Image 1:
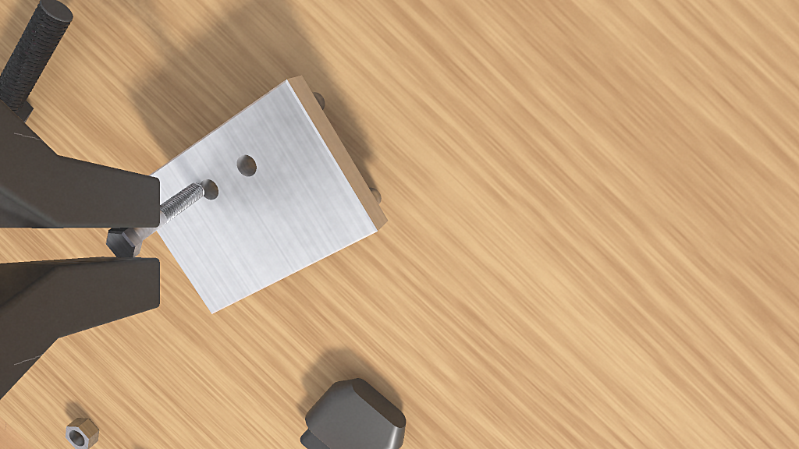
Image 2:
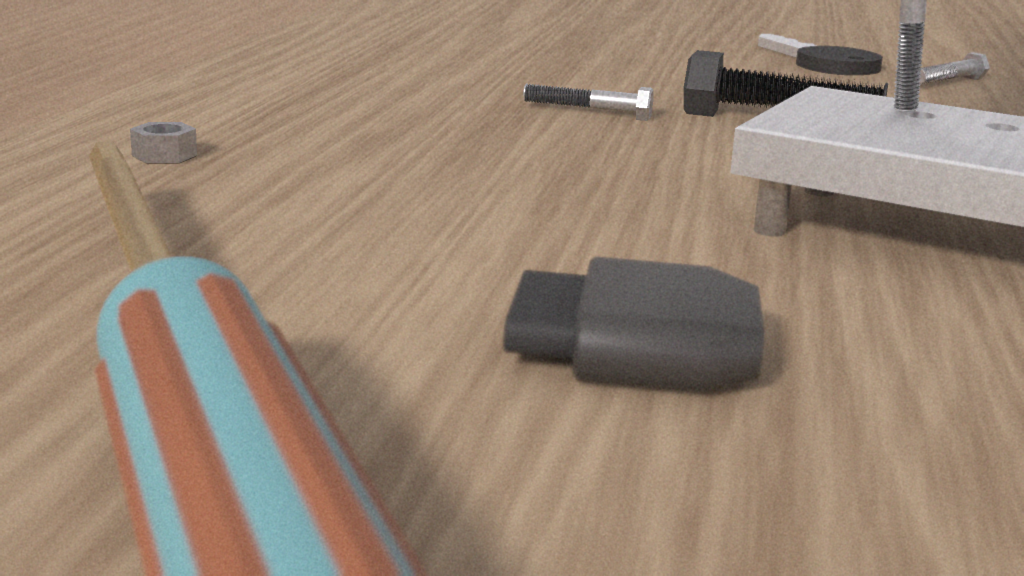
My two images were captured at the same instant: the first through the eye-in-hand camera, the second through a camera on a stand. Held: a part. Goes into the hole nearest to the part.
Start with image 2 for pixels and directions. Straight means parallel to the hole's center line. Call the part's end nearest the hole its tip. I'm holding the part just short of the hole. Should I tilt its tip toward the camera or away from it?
Toward the camera.
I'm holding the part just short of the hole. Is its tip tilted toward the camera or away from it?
Away from the camera.
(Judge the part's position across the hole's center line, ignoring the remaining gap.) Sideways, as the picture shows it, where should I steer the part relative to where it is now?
Further right
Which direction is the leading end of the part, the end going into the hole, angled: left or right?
right
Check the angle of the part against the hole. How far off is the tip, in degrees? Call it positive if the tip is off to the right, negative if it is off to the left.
+4°
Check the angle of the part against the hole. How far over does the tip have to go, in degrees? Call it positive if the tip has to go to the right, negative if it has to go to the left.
-4°
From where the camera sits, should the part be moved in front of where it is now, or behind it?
in front
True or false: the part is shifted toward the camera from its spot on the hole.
False
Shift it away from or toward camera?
Toward
